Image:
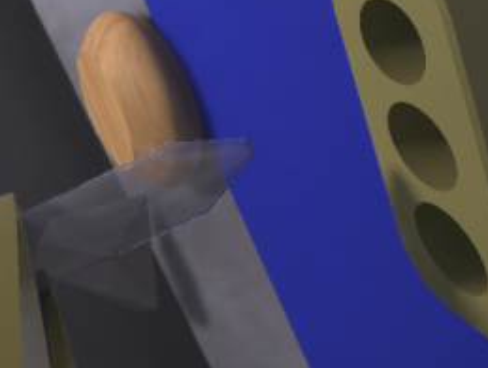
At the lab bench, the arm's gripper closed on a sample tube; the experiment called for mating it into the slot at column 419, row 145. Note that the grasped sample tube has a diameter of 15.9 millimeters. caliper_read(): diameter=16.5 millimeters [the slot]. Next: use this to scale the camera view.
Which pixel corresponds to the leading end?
[249, 146]
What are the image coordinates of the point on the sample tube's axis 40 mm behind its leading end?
[79, 228]
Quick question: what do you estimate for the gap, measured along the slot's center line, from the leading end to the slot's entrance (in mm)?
25.0 mm
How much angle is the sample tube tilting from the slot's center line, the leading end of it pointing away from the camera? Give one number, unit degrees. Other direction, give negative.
-7.1
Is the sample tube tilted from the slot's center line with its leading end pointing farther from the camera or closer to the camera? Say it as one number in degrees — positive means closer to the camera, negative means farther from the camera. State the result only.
7.1
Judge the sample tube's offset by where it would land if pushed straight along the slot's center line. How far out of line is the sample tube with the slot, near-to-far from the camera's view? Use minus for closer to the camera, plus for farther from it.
+9.9 mm
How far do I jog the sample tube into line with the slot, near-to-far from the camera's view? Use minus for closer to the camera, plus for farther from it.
-9.9 mm
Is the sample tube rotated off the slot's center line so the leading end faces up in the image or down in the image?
up
